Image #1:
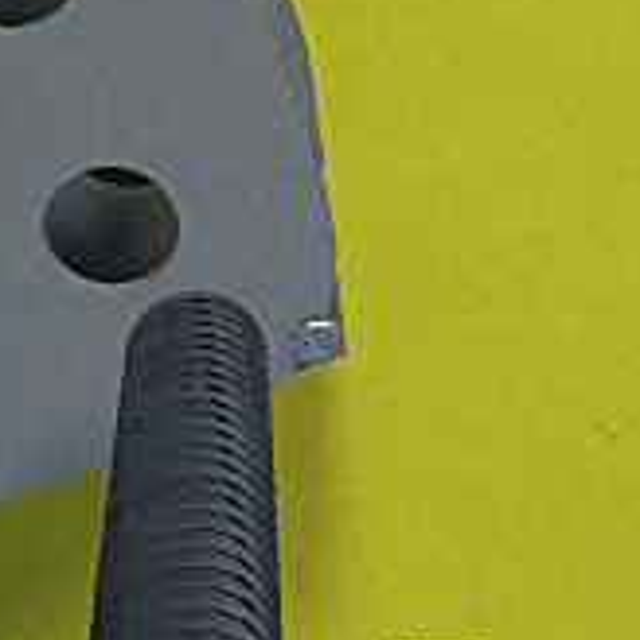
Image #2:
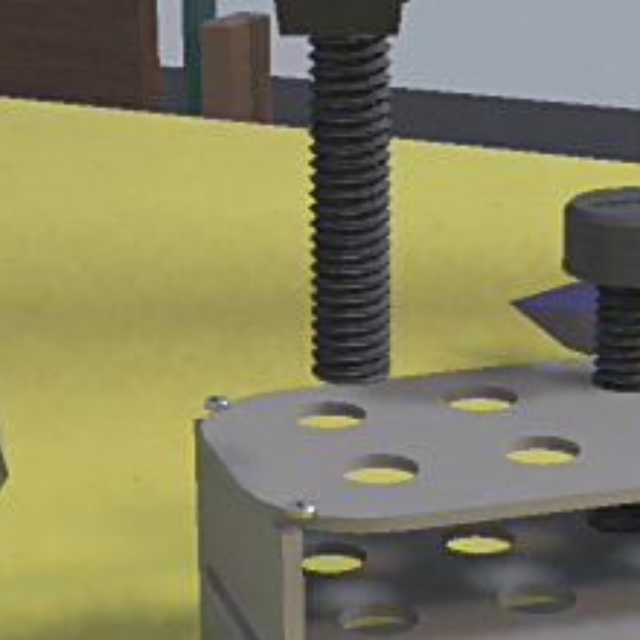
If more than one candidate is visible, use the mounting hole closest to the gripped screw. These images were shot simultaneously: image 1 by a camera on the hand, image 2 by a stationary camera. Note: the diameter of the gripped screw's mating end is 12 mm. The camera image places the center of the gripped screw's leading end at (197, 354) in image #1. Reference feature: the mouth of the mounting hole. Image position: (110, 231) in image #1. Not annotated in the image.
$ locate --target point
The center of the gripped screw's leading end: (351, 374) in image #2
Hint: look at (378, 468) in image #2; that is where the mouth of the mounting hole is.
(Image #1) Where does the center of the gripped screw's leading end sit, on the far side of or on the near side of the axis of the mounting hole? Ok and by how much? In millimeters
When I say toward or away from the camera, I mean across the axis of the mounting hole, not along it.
3 mm to the far side

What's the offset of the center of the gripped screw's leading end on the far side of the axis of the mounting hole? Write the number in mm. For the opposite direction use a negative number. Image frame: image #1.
3
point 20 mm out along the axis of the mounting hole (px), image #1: (95, 325)
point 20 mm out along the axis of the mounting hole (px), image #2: (378, 342)
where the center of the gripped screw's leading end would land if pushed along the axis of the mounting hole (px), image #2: (352, 487)
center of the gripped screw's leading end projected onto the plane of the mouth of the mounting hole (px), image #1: (200, 269)

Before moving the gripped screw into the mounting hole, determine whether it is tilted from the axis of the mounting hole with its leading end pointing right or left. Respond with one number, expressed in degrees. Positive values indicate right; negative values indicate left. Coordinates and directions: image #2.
0.0

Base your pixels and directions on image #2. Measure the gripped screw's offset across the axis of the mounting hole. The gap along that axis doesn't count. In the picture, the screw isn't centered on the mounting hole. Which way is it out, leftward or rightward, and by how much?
Leftward, 4 mm

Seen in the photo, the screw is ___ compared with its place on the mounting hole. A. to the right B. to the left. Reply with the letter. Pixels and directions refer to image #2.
B

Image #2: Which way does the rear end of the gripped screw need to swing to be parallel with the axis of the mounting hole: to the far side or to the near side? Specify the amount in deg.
0.0°
